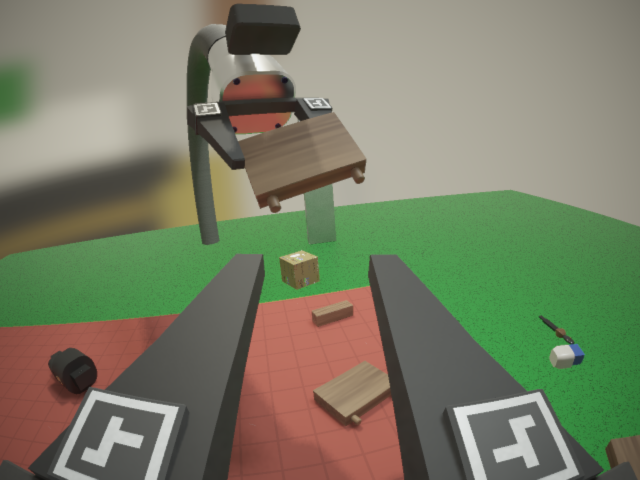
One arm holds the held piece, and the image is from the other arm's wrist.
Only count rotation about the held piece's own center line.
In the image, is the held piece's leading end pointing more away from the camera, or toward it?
toward
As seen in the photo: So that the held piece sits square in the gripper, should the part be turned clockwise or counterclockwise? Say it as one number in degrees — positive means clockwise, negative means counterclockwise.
16
